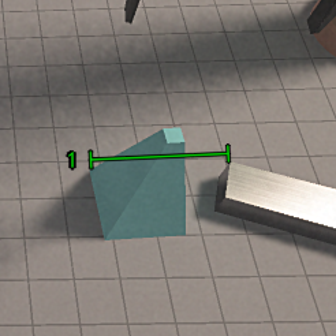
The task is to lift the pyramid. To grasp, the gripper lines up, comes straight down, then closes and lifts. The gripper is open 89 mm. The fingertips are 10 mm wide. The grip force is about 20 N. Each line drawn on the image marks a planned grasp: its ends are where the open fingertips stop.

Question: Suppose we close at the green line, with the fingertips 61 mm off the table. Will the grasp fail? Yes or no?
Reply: No
